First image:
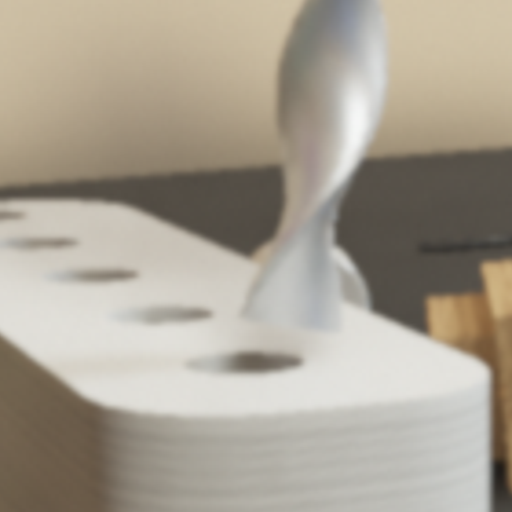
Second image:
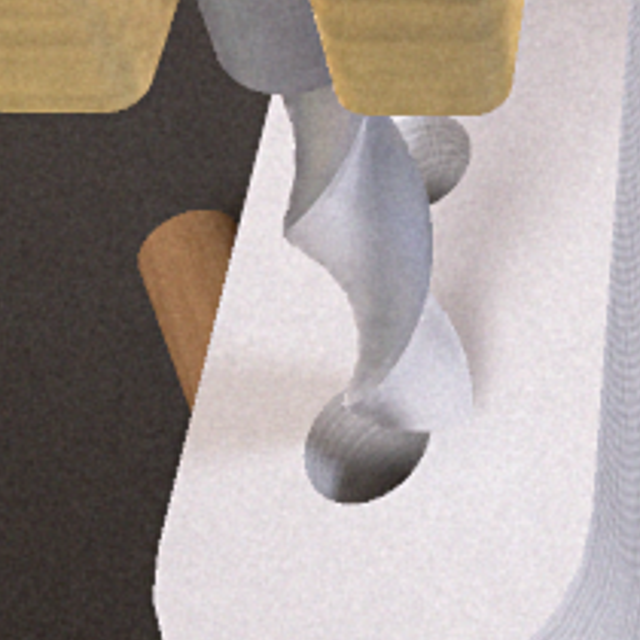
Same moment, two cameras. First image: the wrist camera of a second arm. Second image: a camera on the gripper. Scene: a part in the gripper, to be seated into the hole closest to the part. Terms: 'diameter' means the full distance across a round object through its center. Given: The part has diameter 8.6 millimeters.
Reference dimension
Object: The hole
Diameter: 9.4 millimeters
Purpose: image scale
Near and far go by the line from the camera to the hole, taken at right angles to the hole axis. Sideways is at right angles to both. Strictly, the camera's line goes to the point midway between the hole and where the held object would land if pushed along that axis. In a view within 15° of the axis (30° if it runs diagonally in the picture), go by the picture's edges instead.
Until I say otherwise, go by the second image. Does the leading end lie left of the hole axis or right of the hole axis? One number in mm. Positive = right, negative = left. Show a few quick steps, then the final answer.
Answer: Leading end at [412, 405], hole at [367, 438]
Gap along the axis ≈ 2.6 mm
Pushed straight in, it lands at [424, 421]
Its miss has a component of 55.9 px right
Scale that way ≈ 15.16 px/mm
Offset = 55.9 / 15.16 = 3.7 mm
=> 3.7

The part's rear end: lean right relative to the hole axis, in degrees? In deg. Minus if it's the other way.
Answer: 9
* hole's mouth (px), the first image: [245, 363]
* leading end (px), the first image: [290, 325]
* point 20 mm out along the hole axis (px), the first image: [238, 109]
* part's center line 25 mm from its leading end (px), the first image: [342, 16]
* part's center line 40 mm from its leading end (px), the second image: [309, 59]
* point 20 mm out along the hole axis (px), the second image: [256, 300]
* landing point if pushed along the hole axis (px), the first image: [291, 357]
